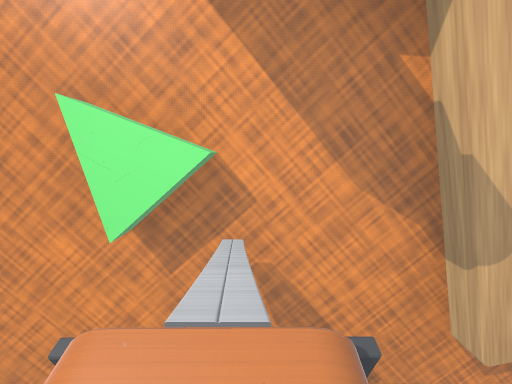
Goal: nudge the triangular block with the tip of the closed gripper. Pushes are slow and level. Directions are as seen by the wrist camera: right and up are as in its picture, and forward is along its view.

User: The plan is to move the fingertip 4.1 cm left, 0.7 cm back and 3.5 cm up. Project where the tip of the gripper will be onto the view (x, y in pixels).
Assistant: (151, 179)

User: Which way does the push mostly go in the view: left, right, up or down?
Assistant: left

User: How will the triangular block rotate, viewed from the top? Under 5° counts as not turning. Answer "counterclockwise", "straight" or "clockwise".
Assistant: straight
